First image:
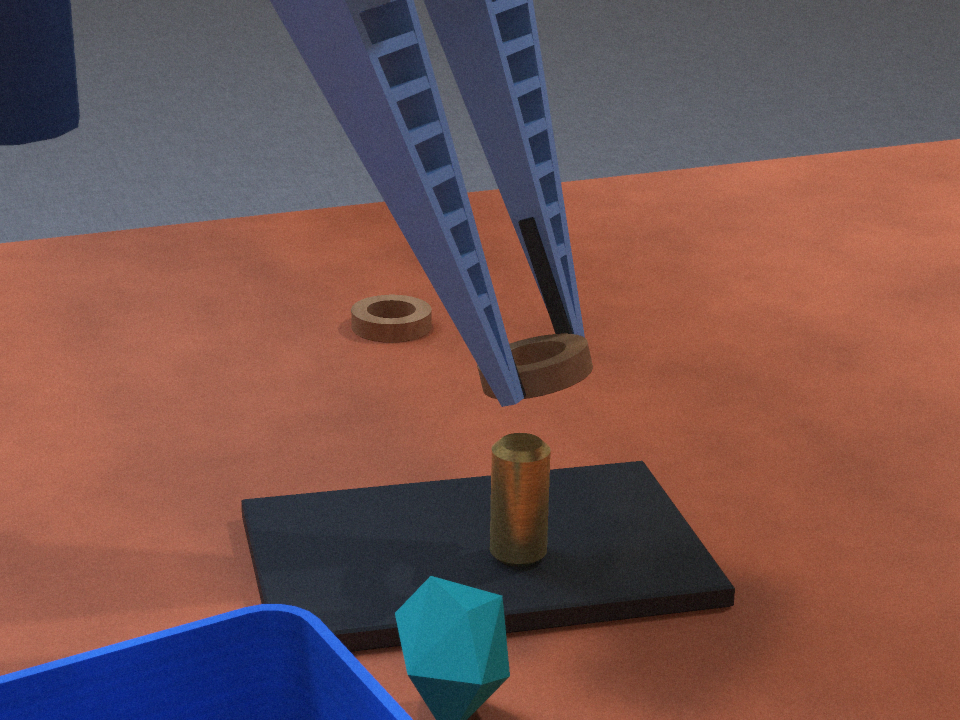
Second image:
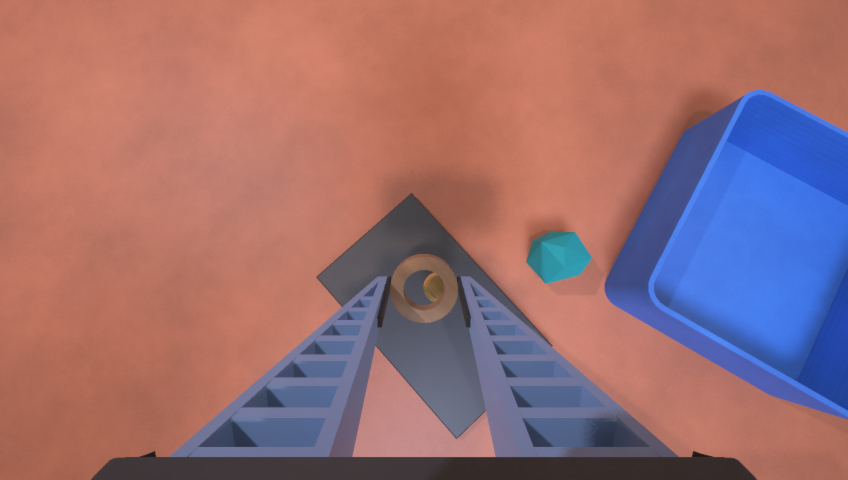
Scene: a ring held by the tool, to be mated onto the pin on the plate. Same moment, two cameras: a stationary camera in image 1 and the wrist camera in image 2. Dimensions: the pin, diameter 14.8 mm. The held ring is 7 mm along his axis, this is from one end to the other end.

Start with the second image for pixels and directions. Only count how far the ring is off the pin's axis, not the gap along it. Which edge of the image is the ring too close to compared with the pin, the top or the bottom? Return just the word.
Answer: top

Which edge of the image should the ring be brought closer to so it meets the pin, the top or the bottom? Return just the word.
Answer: bottom

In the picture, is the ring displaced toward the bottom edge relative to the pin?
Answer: No

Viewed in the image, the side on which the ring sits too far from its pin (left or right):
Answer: Left

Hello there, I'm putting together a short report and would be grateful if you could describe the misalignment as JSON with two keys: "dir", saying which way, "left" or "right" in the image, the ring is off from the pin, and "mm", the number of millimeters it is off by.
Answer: {"dir": "left", "mm": 7}

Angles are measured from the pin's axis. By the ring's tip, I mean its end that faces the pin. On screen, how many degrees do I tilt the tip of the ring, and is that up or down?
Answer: 15°, down

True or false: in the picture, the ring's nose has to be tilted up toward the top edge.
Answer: False
